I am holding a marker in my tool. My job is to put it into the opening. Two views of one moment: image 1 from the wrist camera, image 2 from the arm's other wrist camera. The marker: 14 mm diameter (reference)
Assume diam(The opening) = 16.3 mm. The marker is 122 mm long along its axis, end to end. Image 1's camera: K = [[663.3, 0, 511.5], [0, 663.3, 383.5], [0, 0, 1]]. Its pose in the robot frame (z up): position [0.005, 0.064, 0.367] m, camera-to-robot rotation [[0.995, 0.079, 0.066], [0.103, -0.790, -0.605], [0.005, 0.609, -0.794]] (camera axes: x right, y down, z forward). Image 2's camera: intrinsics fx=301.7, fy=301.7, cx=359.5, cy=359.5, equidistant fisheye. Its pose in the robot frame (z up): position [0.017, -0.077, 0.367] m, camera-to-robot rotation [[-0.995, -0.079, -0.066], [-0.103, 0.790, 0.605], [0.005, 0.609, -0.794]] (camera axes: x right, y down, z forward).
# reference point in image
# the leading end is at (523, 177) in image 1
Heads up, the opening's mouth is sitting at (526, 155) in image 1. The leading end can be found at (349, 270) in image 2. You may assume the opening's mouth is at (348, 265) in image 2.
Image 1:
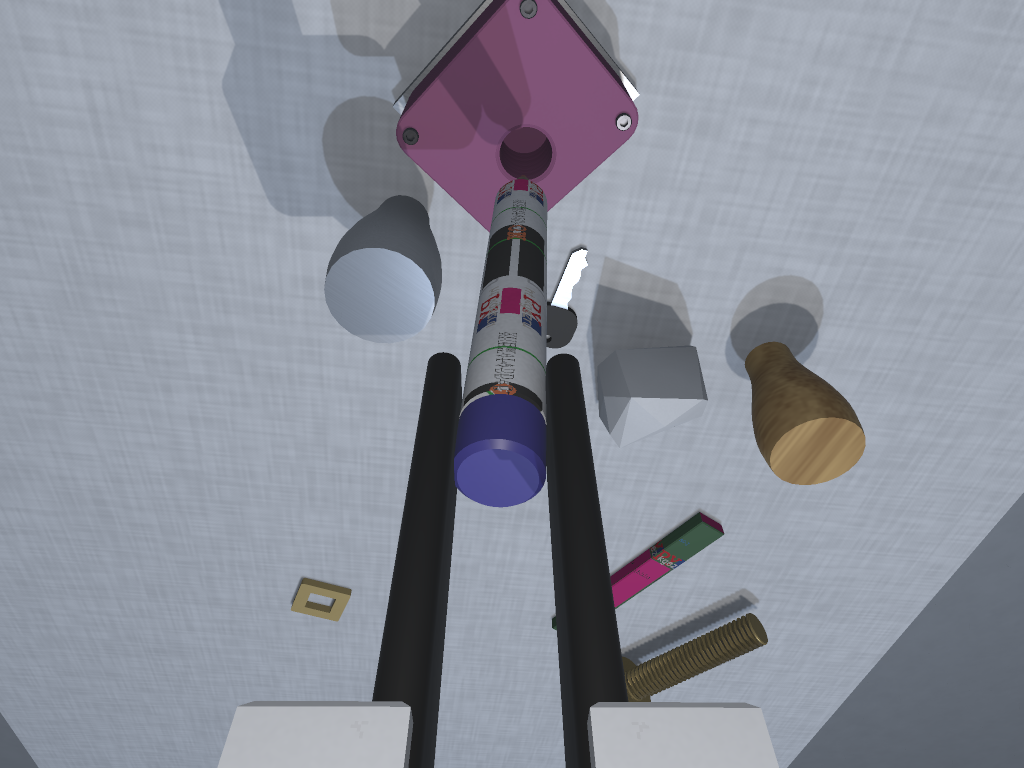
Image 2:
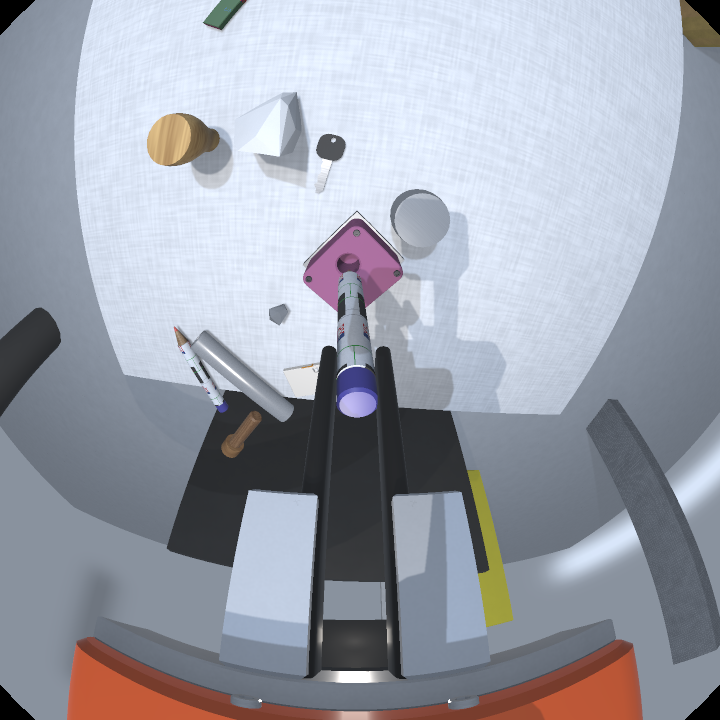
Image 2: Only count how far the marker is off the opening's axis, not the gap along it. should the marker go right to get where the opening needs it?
no

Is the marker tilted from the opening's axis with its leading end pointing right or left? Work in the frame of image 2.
Left

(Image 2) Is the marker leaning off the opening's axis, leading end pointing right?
No

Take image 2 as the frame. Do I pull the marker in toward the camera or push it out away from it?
Push it out away from the camera, 1.5 mm.

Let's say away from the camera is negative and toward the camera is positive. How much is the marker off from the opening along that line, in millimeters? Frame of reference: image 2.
+1.5 mm

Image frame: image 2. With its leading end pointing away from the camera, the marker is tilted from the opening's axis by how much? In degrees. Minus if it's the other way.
0
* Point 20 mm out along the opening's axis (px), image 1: (527, 179)
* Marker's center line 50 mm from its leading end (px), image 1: (516, 255)
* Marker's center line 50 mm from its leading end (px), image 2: (351, 304)
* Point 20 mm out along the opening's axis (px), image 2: (347, 275)
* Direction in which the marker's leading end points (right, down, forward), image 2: [-0.05, -0.61, 0.79]
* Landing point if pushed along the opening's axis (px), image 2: (349, 263)
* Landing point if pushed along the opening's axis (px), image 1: (522, 159)

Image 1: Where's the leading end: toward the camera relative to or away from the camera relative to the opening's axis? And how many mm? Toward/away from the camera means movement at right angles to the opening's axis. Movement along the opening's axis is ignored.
Away, 1.3 mm

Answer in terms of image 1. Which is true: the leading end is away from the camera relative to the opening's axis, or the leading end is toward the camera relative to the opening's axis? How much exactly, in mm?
Away, 1.3 mm
